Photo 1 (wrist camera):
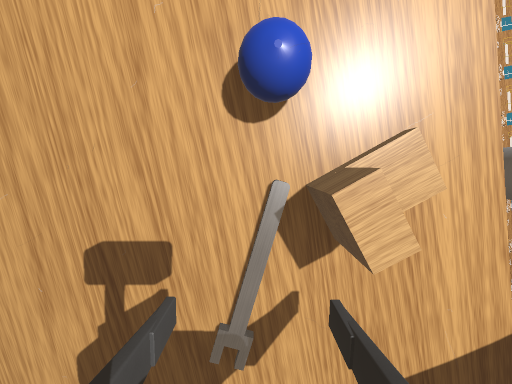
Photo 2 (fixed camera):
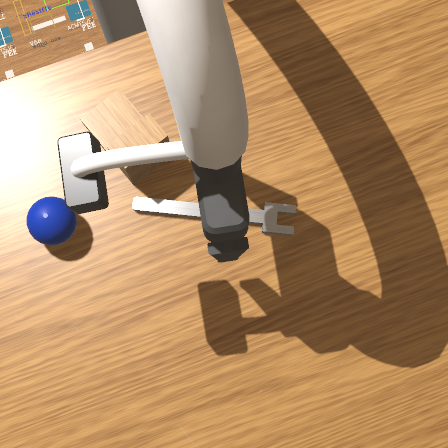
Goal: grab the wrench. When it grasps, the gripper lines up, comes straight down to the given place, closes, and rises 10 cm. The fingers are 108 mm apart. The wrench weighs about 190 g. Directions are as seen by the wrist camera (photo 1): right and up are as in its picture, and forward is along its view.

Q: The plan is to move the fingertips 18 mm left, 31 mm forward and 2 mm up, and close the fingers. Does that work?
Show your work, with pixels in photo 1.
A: Open fingertips: (168, 288) and (295, 290)
Their height above the table: 11 mm
Way in: clear.
Between the pads: nothing. They close 3 mm short of it.
Answer: No.

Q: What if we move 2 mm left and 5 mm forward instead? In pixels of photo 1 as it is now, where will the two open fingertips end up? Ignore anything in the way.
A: (175, 306) and (323, 308)

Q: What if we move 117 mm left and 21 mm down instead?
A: (11, 339) and (164, 342)

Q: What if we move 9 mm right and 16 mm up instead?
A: (188, 287) and (341, 289)

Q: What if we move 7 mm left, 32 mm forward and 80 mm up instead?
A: (182, 196) and (309, 198)

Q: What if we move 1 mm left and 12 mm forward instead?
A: (180, 301) and (322, 303)

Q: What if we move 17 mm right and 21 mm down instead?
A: (199, 339) and (352, 341)
